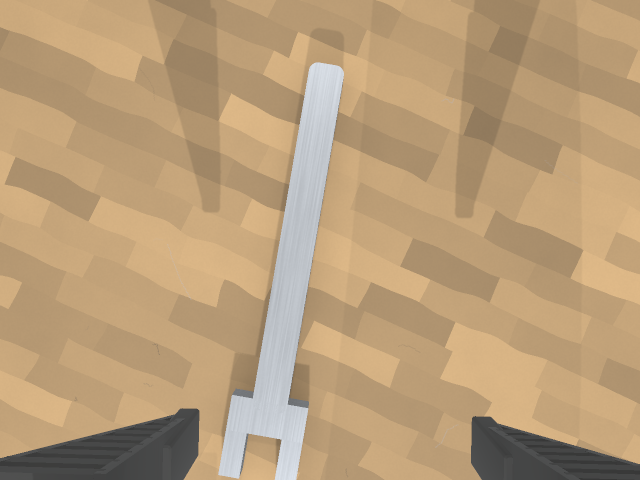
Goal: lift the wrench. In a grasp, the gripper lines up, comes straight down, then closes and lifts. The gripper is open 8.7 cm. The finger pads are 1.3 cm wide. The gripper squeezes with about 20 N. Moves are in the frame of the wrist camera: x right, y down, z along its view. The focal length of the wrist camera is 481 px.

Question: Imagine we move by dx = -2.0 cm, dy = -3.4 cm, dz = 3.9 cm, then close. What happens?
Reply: It's held firmly, and lifts cleanly.

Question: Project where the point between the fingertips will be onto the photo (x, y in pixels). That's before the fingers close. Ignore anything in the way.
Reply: (281, 313)
